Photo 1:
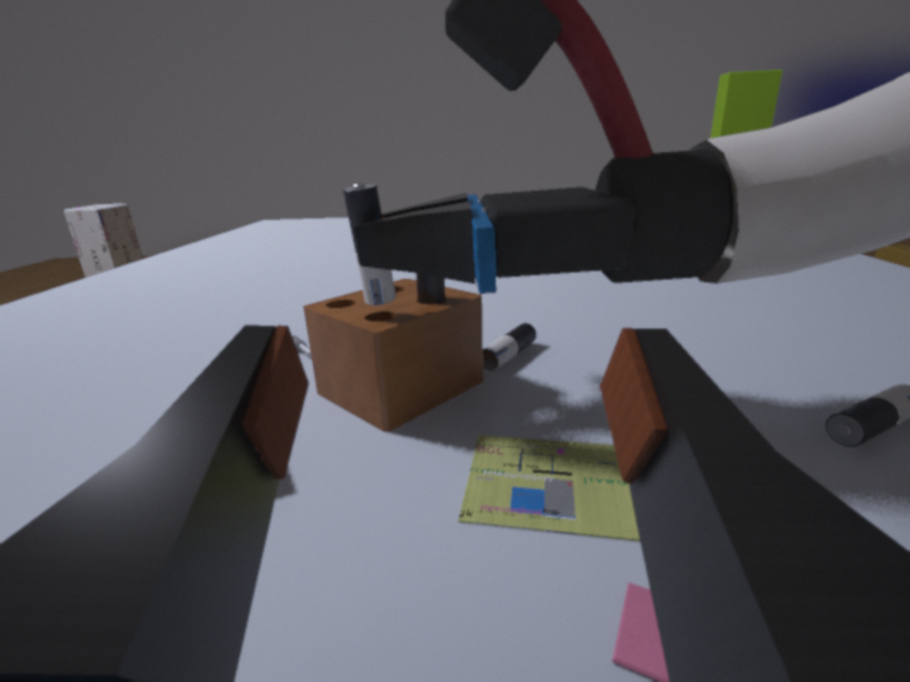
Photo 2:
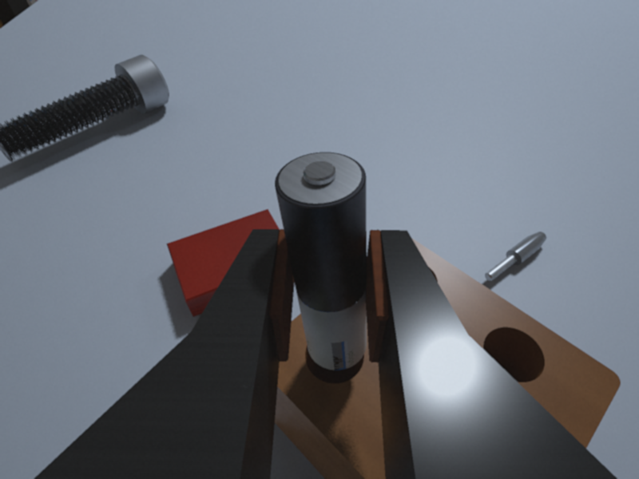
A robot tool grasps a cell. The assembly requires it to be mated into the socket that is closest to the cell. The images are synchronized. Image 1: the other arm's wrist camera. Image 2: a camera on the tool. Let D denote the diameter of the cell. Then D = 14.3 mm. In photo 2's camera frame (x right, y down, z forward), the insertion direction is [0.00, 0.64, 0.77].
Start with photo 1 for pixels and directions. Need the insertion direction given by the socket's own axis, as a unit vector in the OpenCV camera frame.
[0.04, 0.93, 0.38]
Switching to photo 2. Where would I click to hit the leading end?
[337, 343]
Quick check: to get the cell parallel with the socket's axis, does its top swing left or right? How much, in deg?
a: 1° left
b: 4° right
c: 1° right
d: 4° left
b
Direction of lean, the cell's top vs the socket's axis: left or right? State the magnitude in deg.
4° left
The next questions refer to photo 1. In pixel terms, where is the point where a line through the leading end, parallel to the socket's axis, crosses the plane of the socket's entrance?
[382, 316]
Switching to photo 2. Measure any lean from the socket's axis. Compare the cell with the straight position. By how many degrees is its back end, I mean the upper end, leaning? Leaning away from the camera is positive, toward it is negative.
+4°
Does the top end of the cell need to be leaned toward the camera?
Yes
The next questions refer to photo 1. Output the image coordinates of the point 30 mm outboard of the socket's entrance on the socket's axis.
[374, 252]
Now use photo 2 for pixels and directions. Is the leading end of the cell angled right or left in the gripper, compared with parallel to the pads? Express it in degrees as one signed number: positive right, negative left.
4
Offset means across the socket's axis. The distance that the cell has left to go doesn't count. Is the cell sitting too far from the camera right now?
No
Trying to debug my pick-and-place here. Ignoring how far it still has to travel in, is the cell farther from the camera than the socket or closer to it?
Closer
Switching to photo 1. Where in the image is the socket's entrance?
[380, 316]
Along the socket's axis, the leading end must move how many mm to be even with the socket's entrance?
7.9 mm
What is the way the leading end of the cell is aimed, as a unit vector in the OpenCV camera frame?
[0.11, 0.89, 0.44]
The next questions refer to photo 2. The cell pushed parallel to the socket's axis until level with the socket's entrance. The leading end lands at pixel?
[336, 357]
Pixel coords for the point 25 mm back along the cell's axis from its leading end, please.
[330, 278]
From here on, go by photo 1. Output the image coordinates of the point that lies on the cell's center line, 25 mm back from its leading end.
[370, 246]
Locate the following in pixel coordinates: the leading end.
[380, 299]
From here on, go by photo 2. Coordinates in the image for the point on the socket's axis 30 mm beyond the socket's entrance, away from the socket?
[336, 290]
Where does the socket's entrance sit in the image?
[334, 354]
